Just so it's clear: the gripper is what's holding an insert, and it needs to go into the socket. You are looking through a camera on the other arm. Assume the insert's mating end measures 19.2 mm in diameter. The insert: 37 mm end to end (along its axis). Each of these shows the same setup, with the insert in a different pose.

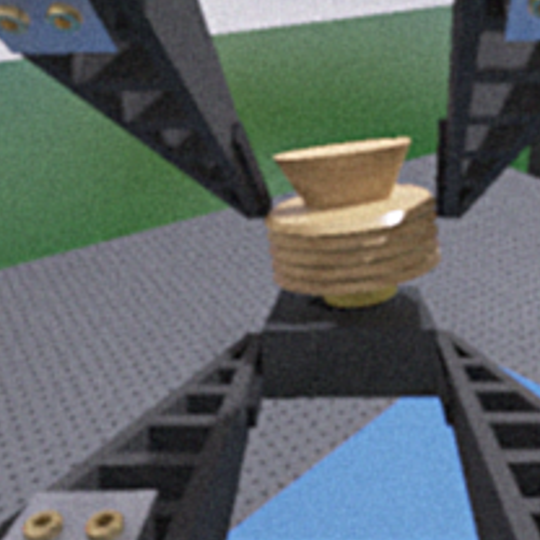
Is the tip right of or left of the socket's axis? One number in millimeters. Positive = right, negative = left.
4.0
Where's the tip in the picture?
(360, 293)

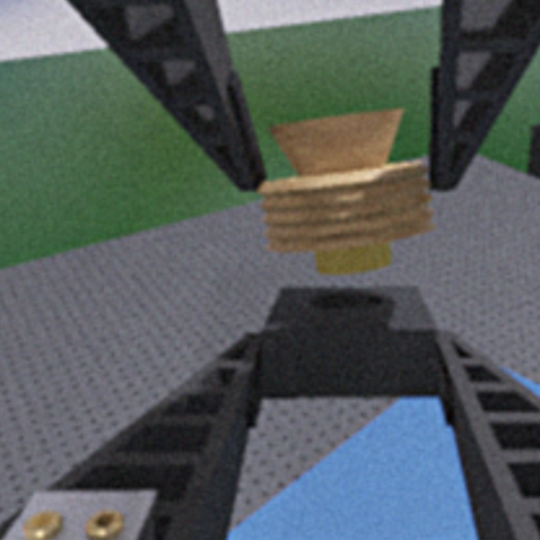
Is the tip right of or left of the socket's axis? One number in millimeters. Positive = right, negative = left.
2.5
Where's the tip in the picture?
(354, 267)

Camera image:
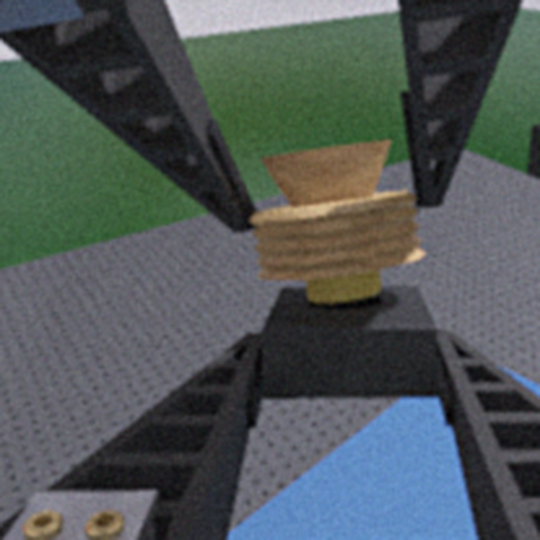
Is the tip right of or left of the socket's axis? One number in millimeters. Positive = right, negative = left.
0.0
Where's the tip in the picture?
(345, 294)

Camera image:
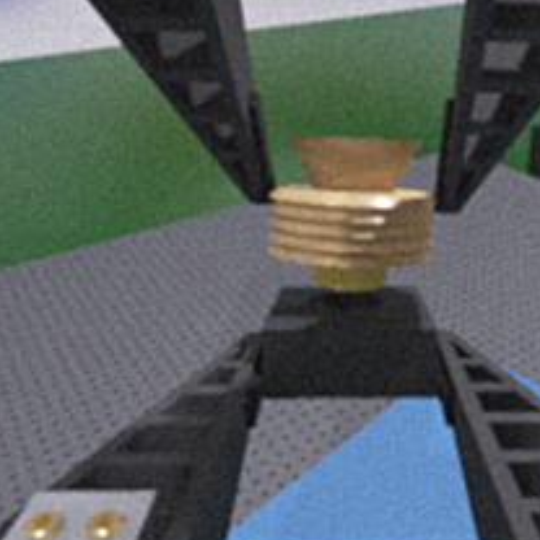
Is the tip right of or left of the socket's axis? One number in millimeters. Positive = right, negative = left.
1.1
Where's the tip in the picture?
(349, 282)

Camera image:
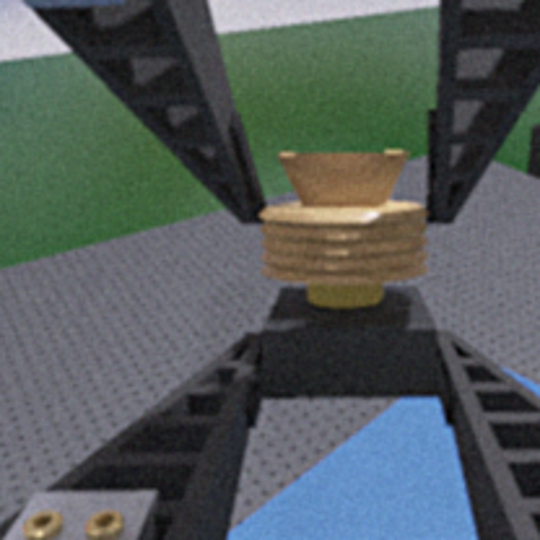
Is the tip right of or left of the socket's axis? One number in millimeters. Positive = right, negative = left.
0.0
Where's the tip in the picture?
(345, 299)

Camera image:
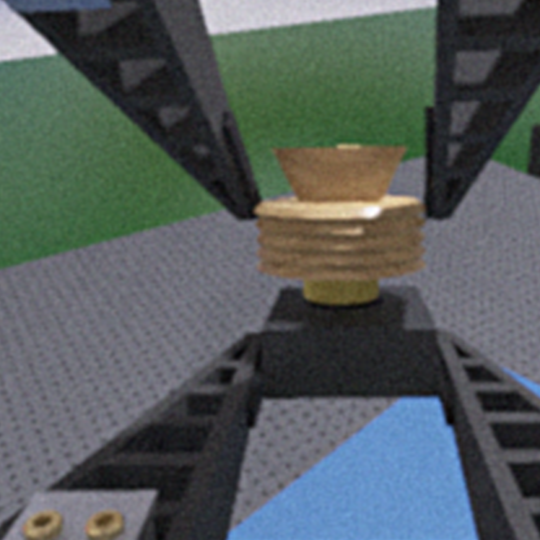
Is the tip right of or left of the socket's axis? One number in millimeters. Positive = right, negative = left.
-0.9
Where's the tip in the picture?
(341, 295)

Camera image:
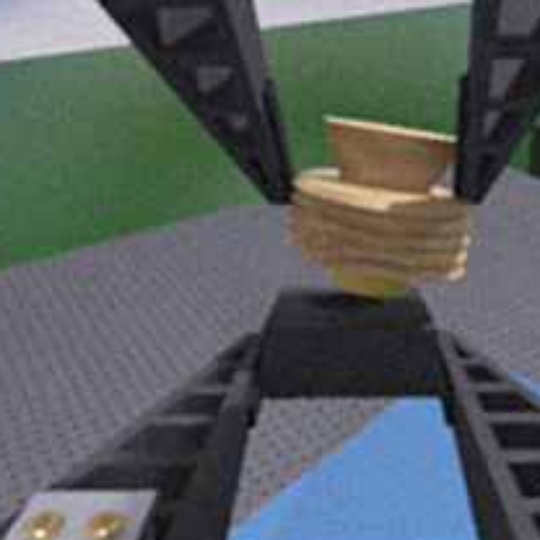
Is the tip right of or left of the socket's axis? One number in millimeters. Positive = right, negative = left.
5.8
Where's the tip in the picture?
(368, 284)
